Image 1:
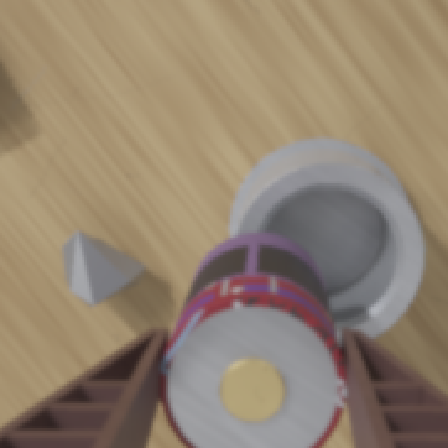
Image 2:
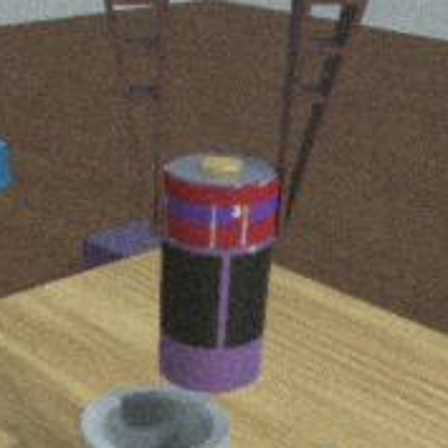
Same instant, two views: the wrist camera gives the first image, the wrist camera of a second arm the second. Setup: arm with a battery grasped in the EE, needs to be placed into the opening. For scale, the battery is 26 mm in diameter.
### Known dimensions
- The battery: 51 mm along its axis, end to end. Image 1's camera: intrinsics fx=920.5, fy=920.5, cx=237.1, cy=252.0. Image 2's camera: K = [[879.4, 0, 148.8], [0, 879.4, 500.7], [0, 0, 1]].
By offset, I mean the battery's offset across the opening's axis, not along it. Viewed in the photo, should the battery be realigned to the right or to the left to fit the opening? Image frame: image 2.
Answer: Left
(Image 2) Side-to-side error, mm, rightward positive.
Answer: 13 mm
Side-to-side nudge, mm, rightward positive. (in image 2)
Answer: -13 mm
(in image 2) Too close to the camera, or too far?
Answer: Too far.
